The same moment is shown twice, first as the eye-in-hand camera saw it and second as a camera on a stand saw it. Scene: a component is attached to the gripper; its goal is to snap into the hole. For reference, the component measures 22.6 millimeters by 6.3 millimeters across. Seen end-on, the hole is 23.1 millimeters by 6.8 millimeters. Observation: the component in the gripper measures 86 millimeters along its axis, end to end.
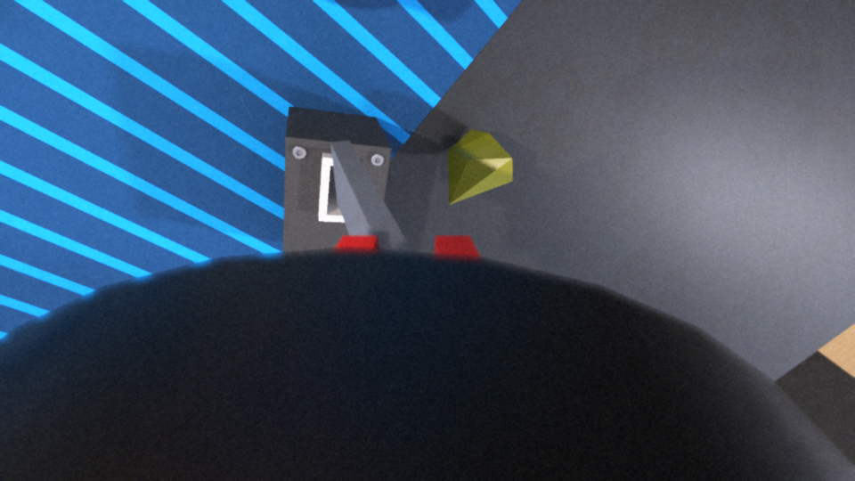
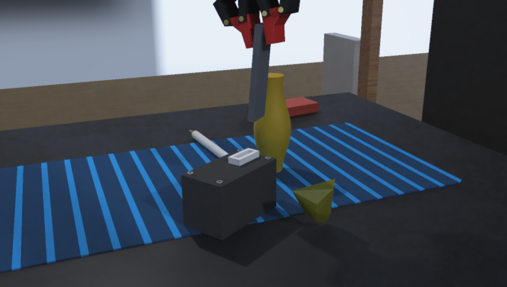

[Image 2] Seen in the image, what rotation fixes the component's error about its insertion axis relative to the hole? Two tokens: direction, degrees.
clockwise 10

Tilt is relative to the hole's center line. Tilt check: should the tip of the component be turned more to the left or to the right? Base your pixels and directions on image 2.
right

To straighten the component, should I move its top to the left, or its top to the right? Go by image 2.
Top to the left

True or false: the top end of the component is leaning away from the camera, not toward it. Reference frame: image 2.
False

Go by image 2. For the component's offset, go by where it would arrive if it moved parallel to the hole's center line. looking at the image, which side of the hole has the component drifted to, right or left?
right

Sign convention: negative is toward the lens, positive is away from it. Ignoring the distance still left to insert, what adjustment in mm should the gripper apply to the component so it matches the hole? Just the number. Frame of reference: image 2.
-16.6
